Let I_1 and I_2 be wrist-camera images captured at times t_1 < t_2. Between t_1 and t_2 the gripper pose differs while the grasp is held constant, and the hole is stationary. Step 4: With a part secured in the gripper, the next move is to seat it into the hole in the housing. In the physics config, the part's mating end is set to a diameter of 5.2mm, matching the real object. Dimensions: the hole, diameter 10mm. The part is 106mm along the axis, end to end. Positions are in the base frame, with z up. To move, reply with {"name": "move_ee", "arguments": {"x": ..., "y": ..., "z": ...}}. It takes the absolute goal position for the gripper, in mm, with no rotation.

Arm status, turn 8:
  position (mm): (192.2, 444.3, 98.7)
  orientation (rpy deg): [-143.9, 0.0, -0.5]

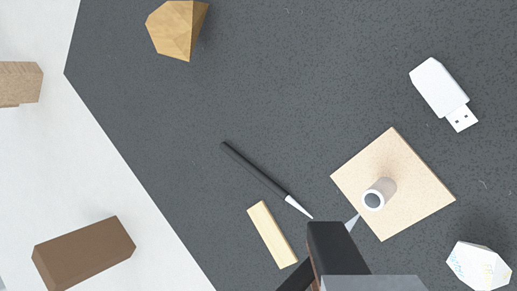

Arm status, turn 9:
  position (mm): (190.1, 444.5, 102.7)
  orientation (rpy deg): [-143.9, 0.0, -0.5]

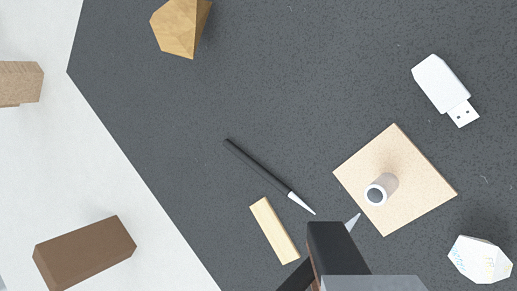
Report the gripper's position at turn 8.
(192.2, 444.3, 98.7)
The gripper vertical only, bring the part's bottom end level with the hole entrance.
{"name": "move_ee", "arguments": {"x": 190.1, "y": 444.5, "z": 81.9}}
